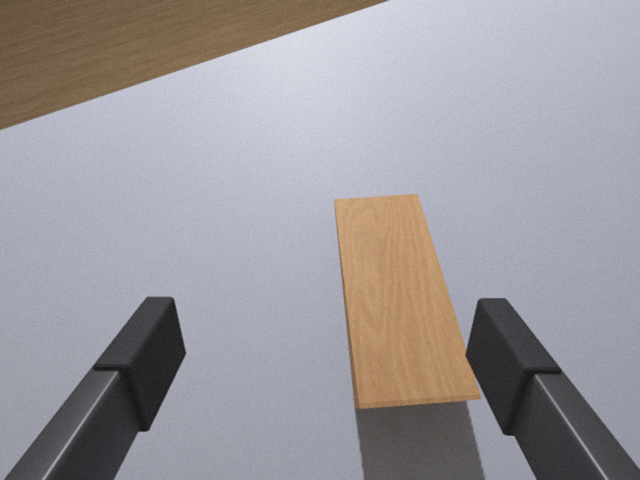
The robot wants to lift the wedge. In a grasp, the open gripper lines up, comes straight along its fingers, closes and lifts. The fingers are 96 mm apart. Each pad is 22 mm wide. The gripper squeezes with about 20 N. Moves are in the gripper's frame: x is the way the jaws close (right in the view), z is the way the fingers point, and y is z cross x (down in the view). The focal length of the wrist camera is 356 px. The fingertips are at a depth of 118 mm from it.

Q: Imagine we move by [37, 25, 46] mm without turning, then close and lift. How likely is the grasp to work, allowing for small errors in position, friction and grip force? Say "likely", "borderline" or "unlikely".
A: likely

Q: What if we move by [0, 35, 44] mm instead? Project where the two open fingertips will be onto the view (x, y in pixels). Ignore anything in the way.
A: [226, 325] and [424, 326]

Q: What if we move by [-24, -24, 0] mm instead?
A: [88, 263] and [404, 264]
